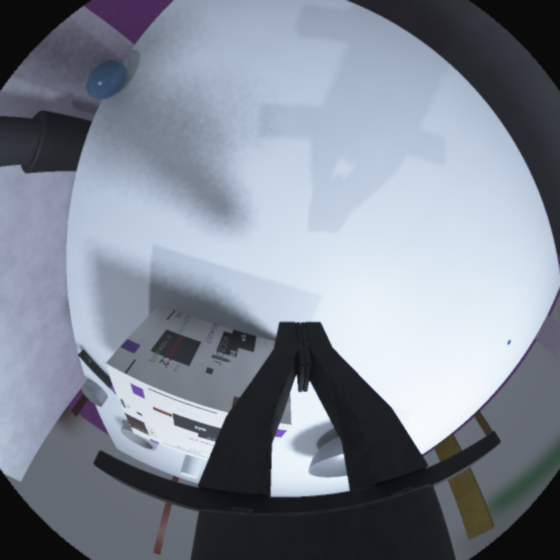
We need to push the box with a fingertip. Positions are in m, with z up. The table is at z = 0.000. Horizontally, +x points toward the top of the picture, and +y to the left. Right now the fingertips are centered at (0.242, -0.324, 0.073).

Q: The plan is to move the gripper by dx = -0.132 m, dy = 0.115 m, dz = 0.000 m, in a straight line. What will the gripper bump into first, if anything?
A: The box

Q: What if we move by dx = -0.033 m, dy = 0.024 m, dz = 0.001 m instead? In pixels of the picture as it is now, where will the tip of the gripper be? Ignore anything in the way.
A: (256, 378)

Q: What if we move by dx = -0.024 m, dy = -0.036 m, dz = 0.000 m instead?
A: (356, 365)

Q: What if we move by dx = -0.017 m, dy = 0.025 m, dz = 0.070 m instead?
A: (234, 484)

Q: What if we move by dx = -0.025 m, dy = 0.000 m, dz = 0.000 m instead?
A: (297, 368)

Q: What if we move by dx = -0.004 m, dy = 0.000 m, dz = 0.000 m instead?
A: (299, 341)

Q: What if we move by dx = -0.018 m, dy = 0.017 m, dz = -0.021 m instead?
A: (269, 338)

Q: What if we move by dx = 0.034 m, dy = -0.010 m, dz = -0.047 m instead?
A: (311, 249)

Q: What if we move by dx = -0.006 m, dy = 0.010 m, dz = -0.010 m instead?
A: (280, 334)
